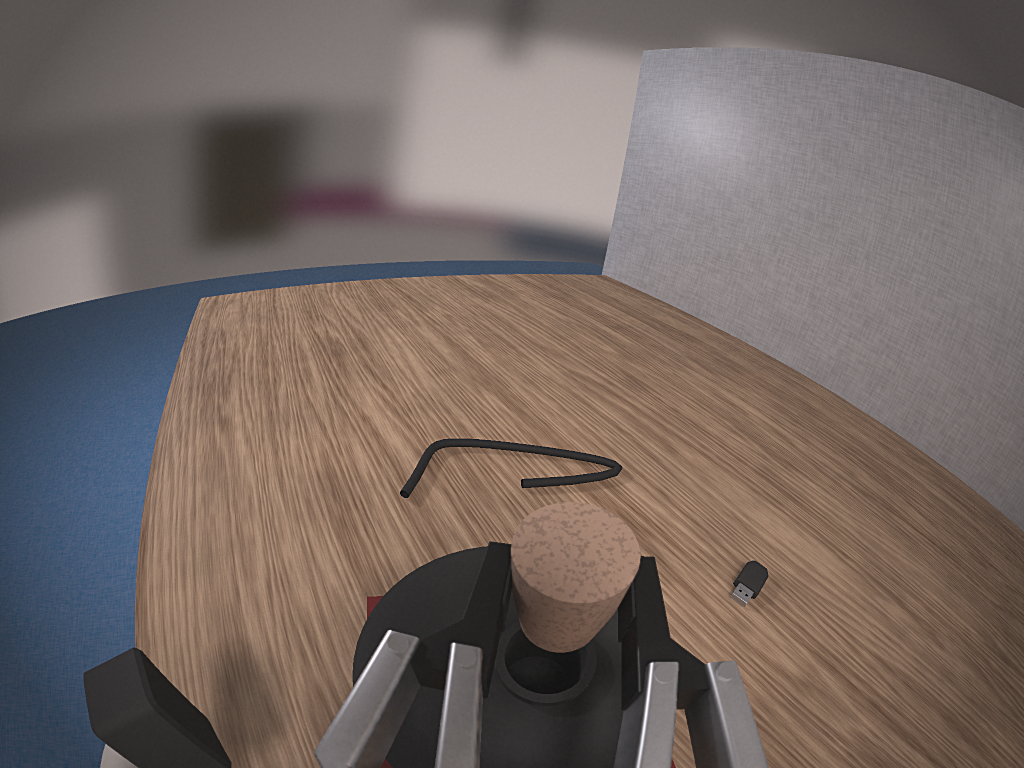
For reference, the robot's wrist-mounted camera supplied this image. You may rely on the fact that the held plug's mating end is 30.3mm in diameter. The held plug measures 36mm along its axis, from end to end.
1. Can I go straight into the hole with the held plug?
Yes. It's lined up and straight, so slide it straight in.
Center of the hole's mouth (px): (546, 656)
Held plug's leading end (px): (559, 617)
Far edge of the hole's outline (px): (557, 623)
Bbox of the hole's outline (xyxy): [504, 622, 587, 693]
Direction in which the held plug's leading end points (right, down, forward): [-0.03, 0.87, 0.49]
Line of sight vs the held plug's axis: 29°
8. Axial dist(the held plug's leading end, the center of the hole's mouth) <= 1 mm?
No
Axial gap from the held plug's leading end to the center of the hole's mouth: 32.8 mm
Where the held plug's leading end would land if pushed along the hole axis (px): (546, 656)
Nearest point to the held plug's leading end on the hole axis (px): (559, 617)
